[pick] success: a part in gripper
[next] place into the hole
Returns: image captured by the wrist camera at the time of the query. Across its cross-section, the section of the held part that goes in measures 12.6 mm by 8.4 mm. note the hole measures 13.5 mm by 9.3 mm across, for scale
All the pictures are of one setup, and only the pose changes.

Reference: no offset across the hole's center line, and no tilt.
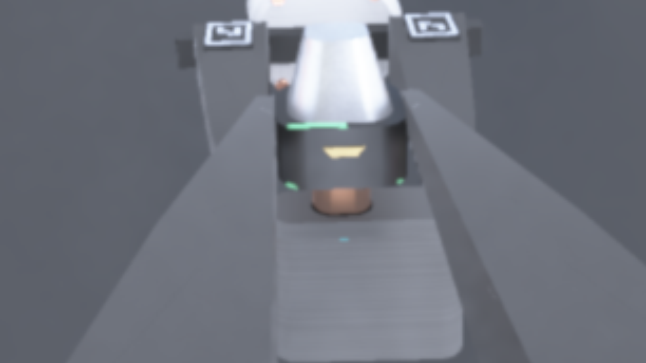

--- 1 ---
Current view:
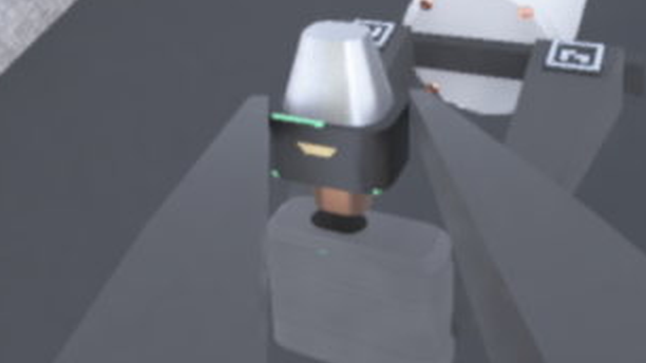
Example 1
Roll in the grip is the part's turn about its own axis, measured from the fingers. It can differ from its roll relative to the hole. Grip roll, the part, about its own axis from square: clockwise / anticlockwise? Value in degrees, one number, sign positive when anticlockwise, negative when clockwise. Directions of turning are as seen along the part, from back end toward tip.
-25
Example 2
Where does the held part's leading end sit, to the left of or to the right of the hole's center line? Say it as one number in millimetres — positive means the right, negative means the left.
0.9
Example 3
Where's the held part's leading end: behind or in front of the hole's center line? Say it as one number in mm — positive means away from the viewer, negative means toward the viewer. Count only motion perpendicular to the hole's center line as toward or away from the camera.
-8.8
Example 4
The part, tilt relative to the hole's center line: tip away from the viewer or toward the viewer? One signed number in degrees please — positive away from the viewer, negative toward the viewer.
-2
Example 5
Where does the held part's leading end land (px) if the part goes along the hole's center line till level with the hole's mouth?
[344, 243]

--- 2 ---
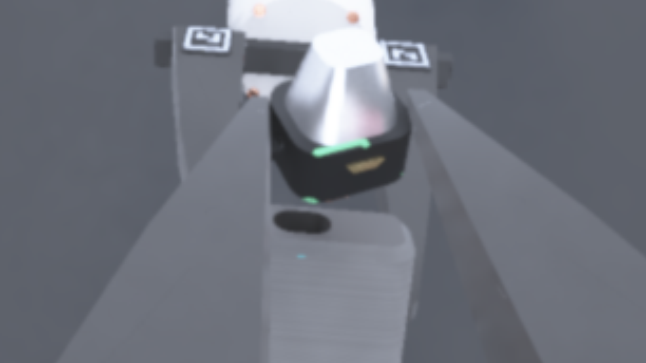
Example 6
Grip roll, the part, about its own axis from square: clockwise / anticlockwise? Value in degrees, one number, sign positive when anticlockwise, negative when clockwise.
21
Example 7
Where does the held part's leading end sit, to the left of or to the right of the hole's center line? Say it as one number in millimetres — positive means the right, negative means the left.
5.7
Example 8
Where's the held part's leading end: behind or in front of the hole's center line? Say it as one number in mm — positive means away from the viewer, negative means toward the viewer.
2.1
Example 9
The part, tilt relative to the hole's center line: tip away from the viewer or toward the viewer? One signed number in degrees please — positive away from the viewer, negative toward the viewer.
18
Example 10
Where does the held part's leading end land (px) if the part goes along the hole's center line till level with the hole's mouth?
[327, 220]

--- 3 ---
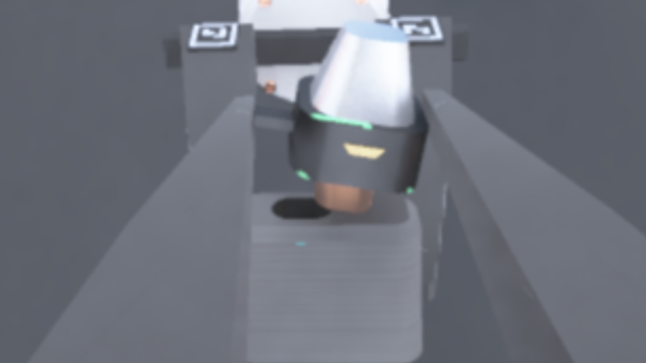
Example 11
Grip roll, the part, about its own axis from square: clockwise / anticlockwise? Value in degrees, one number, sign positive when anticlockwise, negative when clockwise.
0
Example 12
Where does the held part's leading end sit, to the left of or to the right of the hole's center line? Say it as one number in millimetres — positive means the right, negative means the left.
8.8
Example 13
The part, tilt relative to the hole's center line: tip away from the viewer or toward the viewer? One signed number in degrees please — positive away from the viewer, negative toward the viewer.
0
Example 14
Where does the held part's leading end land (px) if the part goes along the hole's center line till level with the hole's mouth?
[341, 207]

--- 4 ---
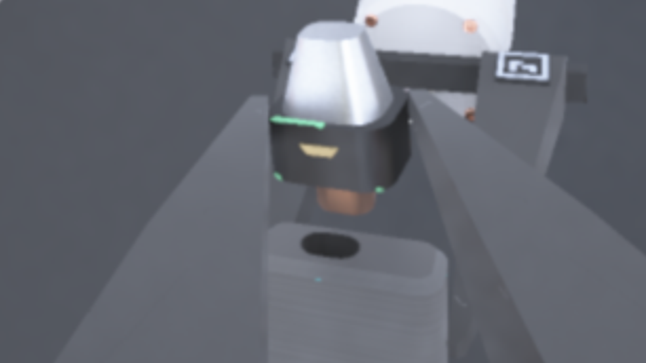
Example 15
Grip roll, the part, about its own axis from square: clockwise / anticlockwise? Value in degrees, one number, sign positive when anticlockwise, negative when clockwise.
-24
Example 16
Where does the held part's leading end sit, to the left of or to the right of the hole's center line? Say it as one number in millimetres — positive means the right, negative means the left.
3.9
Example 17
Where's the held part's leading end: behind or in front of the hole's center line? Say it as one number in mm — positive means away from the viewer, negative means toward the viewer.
-1.1
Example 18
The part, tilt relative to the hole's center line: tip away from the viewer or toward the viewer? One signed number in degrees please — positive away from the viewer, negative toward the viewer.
-1
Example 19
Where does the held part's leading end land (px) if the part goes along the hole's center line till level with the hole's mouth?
[347, 248]

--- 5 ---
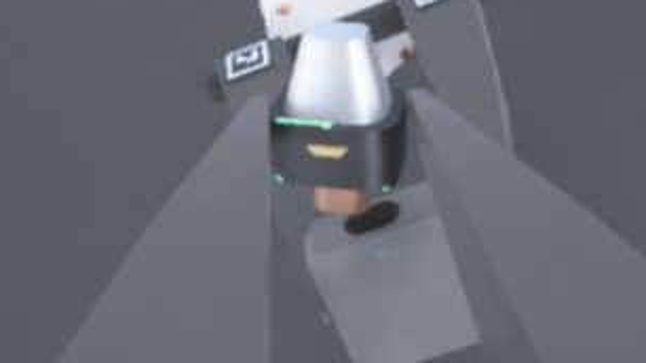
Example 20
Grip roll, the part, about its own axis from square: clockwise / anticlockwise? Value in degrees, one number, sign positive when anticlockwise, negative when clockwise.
-16
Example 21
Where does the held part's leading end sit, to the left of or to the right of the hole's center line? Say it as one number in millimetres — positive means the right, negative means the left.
-4.9
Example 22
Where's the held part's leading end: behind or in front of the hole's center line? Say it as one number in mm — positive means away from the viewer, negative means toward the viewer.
-2.1
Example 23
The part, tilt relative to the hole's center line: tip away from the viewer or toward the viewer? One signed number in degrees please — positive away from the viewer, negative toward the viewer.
0
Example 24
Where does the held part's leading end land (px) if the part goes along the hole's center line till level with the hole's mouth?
[354, 231]

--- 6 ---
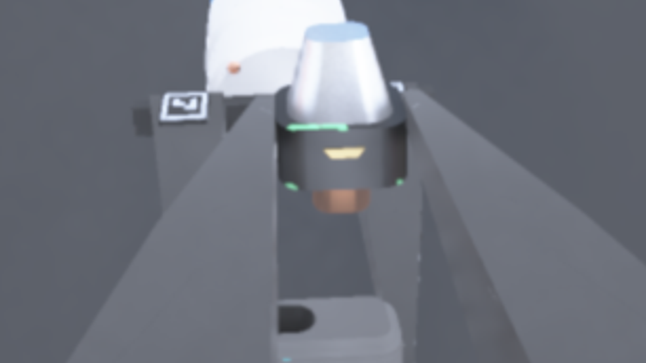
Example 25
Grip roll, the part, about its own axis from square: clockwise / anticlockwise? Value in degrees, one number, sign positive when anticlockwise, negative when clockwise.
0
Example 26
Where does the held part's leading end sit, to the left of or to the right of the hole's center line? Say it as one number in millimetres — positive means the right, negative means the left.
13.4
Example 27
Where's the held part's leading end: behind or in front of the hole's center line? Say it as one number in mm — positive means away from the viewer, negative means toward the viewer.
3.4
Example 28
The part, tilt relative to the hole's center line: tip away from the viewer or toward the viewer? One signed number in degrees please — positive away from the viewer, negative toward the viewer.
0
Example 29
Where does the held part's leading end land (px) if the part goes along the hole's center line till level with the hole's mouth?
[344, 308]

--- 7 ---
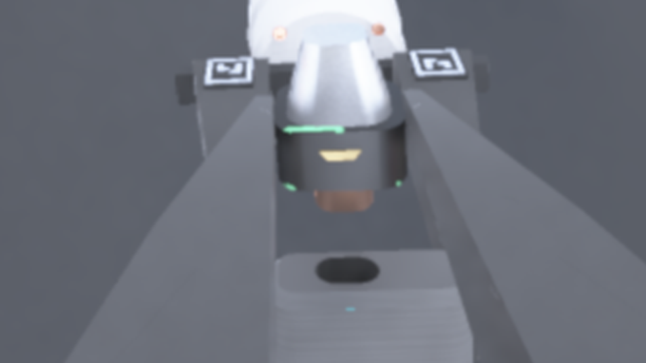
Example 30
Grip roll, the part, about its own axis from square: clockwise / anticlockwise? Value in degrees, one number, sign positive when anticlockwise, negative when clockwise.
-4
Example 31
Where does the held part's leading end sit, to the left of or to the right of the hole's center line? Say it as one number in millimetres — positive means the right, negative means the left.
-0.2
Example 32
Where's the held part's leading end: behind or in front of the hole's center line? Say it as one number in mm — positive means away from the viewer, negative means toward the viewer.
10.3
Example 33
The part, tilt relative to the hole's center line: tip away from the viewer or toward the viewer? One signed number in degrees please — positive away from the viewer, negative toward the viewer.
3
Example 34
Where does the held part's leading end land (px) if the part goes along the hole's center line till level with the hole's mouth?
[345, 241]
